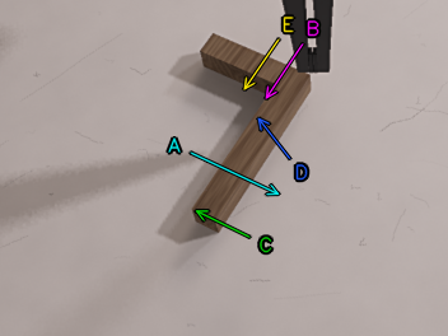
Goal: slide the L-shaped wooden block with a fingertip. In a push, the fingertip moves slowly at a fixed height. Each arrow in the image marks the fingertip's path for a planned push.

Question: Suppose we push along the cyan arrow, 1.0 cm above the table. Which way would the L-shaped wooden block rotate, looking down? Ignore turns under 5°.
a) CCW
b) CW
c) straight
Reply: a
